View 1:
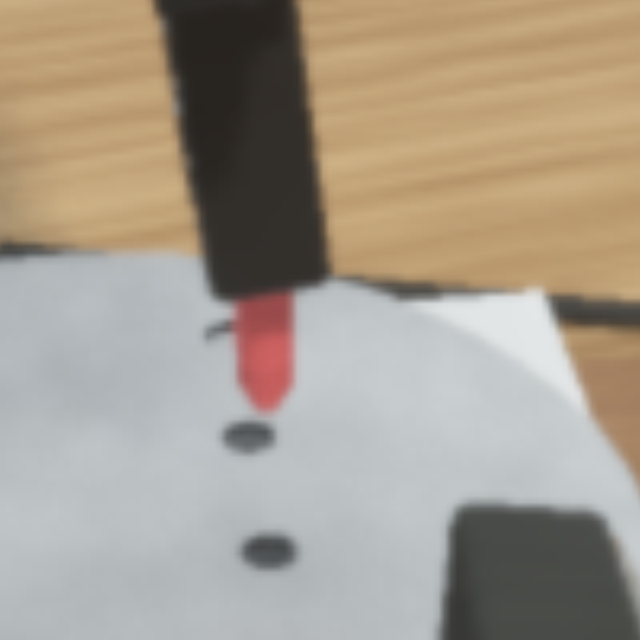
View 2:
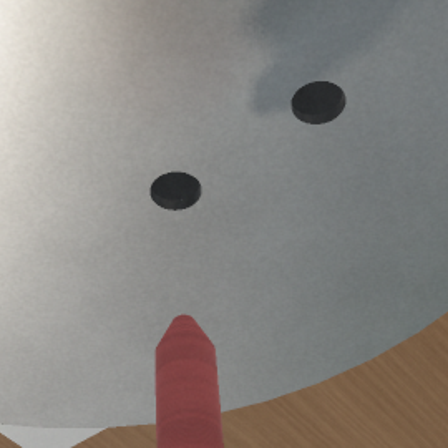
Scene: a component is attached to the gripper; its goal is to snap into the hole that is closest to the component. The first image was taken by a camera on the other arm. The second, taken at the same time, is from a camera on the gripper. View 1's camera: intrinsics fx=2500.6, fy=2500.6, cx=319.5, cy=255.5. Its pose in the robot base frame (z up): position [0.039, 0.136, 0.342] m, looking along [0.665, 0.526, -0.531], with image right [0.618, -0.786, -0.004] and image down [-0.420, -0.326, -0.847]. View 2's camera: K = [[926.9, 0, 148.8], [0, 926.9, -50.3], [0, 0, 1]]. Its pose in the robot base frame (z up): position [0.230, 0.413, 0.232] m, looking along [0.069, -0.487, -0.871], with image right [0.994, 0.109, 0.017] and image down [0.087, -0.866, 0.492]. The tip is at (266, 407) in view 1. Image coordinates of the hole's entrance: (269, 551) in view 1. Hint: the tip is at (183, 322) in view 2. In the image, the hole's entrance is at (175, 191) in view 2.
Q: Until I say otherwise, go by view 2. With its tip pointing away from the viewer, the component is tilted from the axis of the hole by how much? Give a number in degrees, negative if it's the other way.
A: 0
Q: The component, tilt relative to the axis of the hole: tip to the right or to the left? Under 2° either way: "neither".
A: neither
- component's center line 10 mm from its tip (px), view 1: (265, 345)
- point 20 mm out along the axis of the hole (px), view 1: (267, 434)
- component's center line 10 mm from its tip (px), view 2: (187, 390)
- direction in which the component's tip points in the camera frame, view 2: [-0.01, -0.49, 0.87]
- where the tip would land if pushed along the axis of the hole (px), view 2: (175, 191)
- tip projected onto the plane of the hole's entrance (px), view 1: (269, 551)
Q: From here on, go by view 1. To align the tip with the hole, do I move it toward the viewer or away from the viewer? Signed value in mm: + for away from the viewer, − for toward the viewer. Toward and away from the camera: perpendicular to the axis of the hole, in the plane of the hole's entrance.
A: 0
